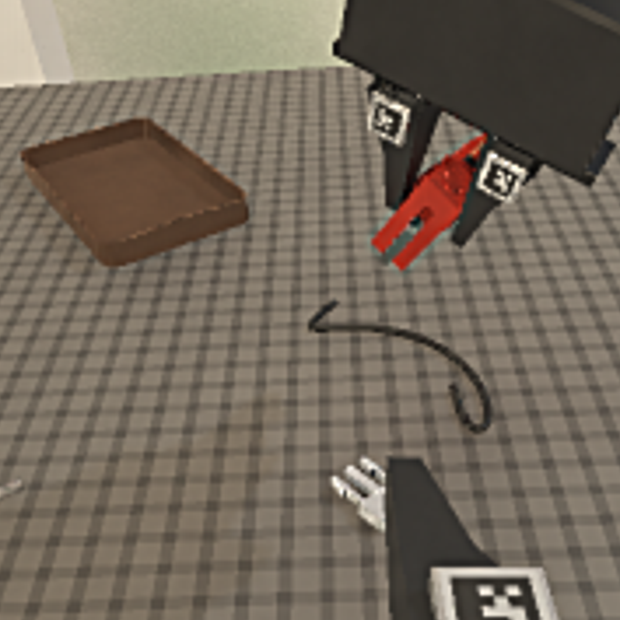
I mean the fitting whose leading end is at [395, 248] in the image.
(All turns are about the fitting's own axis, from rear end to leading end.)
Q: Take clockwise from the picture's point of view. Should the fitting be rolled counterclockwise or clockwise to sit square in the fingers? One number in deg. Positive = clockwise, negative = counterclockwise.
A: -18.7
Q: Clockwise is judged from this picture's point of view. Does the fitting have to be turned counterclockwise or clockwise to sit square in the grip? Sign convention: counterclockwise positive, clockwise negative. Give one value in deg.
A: 18.7
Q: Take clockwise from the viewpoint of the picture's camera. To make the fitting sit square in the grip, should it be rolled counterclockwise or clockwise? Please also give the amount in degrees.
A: counterclockwise, 18.7 degrees
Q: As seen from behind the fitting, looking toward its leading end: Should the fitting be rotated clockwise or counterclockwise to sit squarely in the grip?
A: clockwise
